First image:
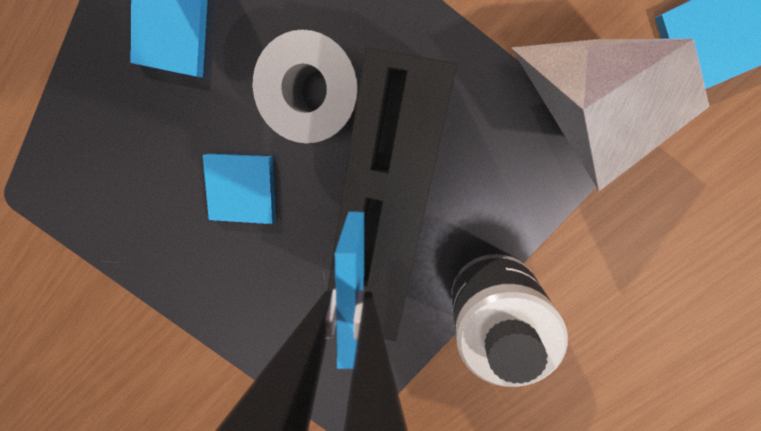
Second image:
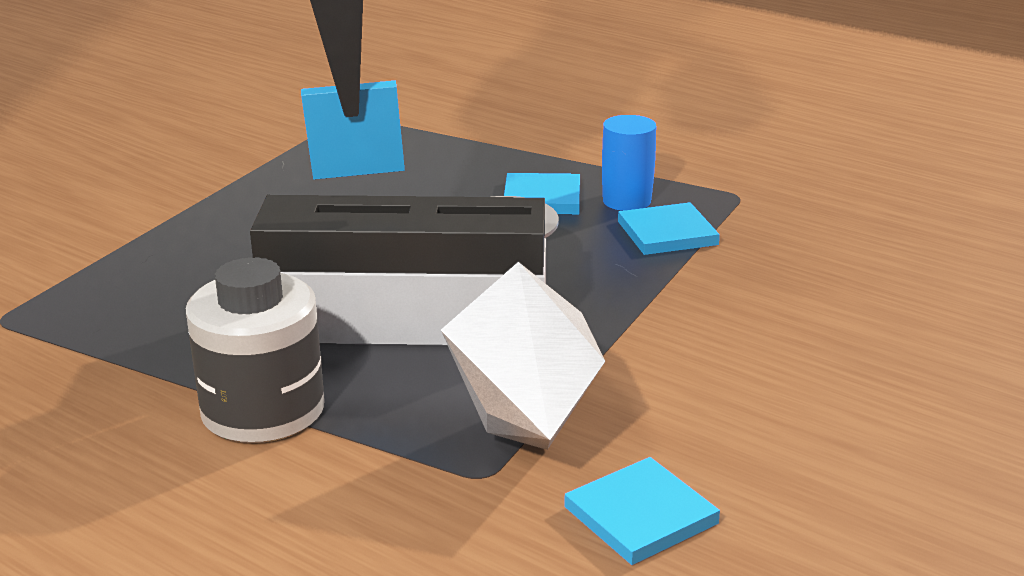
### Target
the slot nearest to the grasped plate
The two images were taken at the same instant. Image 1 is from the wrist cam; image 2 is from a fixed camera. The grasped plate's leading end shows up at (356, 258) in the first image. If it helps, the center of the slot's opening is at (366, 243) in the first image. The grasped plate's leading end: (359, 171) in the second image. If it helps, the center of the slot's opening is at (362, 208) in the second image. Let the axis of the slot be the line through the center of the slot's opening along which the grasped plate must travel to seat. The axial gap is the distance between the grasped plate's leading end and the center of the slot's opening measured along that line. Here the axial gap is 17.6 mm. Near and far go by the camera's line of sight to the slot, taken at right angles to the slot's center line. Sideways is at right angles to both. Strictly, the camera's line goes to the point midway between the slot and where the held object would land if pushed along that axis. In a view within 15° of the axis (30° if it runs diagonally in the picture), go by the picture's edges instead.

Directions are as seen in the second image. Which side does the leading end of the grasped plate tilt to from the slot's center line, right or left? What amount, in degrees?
Right, 3°
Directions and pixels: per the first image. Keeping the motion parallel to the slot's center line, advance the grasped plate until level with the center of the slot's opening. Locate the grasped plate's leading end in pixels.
(363, 244)
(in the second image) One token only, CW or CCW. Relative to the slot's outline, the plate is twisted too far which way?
CCW
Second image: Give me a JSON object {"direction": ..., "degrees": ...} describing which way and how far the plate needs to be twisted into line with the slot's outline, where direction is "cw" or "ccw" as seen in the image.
{"direction": "cw", "degrees": 9}
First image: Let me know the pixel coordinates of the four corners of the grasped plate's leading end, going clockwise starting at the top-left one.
(348, 211), (364, 212), (363, 302), (349, 301)
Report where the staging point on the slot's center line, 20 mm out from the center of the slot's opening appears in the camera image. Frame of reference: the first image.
(357, 259)
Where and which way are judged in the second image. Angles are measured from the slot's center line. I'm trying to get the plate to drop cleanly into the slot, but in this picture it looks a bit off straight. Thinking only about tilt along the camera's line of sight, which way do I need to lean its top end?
Away from the camera
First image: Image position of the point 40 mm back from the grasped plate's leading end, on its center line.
(346, 311)
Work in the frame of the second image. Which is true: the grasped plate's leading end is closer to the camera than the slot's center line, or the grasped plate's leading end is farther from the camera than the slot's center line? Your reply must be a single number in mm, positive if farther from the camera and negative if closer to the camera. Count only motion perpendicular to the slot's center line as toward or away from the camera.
1
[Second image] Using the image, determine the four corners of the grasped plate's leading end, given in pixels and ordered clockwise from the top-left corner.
(313, 172), (404, 164), (404, 171), (313, 179)
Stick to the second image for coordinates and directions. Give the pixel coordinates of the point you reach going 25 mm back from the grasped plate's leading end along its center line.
(352, 122)
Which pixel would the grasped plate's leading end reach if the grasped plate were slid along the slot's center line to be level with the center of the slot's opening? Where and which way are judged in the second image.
(361, 207)
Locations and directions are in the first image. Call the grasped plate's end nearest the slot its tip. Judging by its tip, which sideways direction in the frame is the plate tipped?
Left
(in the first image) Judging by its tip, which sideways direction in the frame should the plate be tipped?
Right
